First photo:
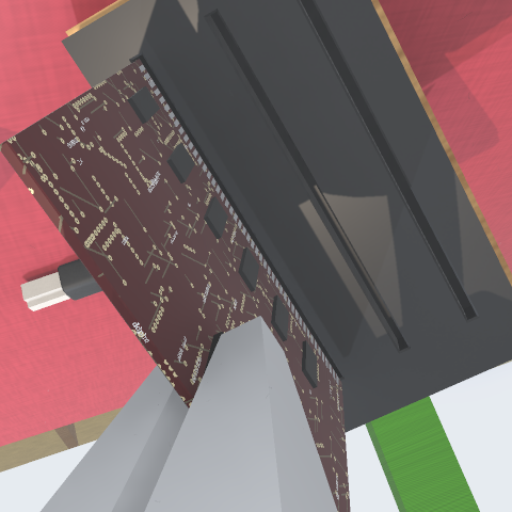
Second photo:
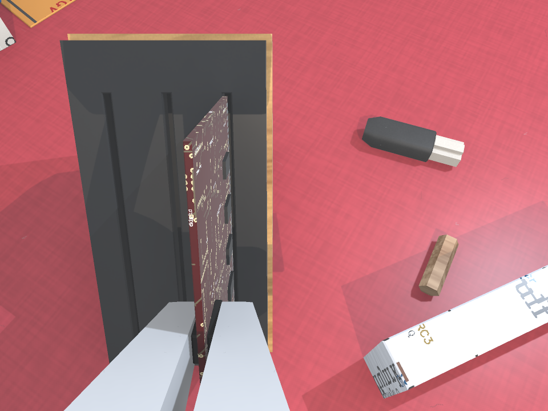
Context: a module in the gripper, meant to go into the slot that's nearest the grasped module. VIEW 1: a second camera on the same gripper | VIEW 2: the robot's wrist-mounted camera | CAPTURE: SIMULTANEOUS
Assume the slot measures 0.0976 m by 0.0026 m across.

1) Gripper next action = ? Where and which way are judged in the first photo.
It's lined up and straight, so slide it straight in.
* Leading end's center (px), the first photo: (246, 236)
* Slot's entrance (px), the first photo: (246, 233)
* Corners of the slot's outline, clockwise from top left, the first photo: (135, 66), (145, 60), (340, 373), (331, 377)
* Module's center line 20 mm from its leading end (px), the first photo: (238, 273)
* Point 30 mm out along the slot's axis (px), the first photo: (233, 291)
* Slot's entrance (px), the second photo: (231, 231)
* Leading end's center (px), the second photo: (230, 233)
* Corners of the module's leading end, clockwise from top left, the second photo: (222, 104), (227, 104), (235, 340), (231, 340)
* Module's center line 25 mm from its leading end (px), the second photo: (222, 266)
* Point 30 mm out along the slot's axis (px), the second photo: (222, 270)
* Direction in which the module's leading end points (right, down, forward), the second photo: [0.00, -0.35, 0.94]
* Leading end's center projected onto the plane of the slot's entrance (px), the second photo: (230, 231)
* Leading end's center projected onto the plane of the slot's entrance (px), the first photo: (247, 232)

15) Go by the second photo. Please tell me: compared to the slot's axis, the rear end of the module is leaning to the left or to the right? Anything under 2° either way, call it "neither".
neither
